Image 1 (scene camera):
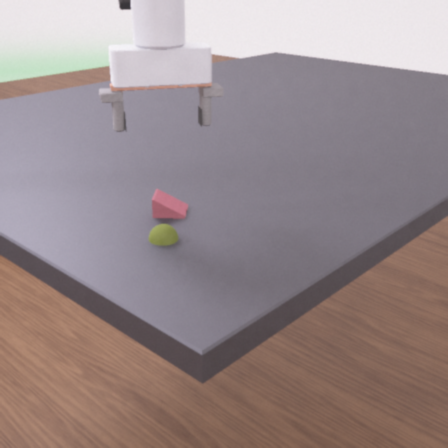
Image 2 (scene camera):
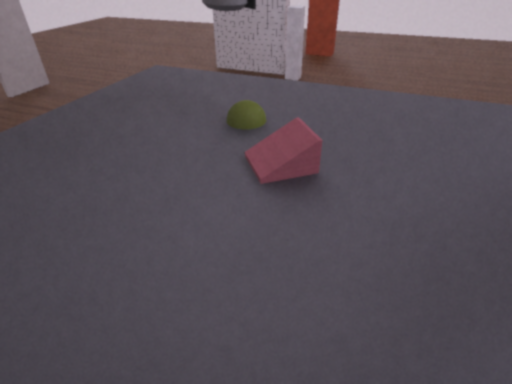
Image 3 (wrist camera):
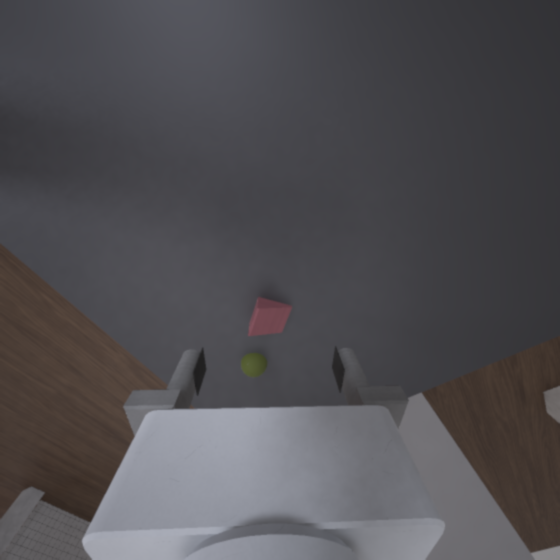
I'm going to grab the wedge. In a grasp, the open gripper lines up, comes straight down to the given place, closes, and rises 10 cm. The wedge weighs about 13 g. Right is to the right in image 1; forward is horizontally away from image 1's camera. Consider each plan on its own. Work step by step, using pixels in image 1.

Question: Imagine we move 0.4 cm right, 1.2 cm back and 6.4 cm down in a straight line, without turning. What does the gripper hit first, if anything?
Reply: Path of the gripper's tip: (163, 127) to (168, 186)
Height above the table: 9.0 cm to 2.6 cm
Nothing is in the way.
Answer: Nothing

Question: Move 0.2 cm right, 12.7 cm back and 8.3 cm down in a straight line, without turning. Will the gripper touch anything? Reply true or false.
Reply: Path of the gripper's tip: (163, 127) to (156, 248)
Height above the table: 9.0 cm to 0.7 cm
Nothing is in the way.
Answer: false
